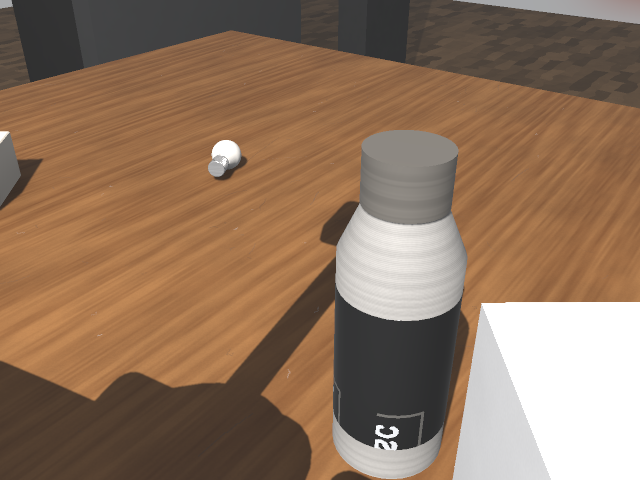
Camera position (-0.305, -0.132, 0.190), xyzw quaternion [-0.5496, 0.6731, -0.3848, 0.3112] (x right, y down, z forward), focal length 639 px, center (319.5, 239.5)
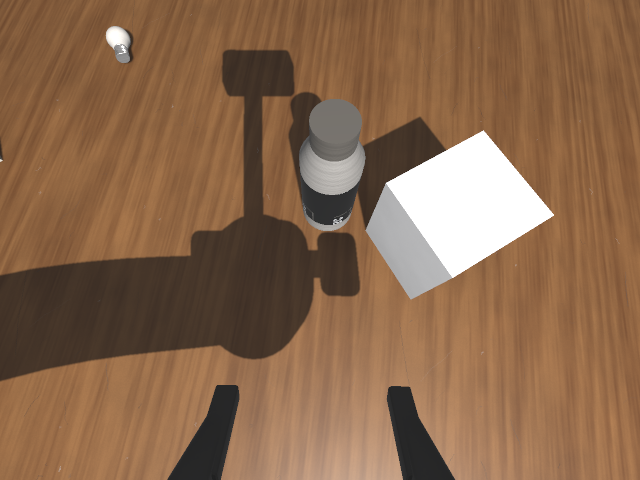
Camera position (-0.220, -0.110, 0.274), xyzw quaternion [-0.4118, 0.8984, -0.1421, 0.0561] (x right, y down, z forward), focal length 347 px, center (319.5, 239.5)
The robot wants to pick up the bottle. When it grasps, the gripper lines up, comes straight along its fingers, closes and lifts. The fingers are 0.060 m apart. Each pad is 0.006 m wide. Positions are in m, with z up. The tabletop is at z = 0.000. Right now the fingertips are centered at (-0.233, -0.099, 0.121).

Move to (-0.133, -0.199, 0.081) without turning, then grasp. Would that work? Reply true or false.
true

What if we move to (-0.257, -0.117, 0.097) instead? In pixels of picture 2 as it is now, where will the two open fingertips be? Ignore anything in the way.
(312, 401) and (441, 402)

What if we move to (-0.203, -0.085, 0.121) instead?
(168, 356) and (313, 357)

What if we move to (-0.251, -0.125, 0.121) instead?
(318, 382) and (464, 383)

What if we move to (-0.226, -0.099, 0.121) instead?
(229, 377) and (375, 378)
